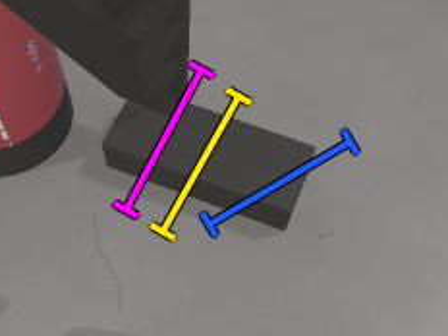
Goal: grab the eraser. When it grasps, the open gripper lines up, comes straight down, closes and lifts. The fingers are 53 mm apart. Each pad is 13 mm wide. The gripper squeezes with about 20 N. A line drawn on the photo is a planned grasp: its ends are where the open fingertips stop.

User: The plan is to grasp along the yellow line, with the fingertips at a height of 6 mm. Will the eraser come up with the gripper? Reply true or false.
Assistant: true
